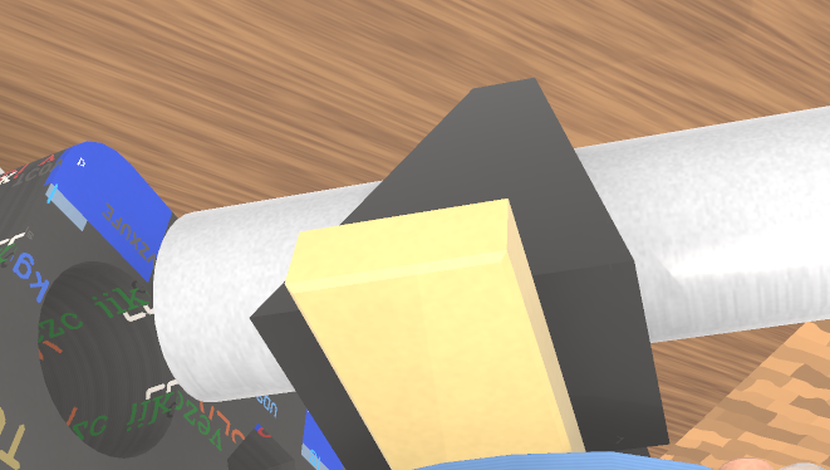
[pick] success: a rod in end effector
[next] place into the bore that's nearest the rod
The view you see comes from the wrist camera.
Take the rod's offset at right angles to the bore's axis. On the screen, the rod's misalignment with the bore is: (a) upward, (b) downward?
(a) upward

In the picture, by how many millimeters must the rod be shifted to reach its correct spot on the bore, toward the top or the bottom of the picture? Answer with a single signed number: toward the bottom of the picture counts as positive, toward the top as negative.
+2.6 mm

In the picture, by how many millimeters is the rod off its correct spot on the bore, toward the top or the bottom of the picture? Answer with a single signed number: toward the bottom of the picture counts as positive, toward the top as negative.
-2.6 mm

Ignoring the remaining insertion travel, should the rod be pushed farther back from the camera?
No.

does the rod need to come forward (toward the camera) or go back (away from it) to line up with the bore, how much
forward, 6.2 mm

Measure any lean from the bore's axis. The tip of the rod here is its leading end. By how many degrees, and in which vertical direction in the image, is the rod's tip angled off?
10° up
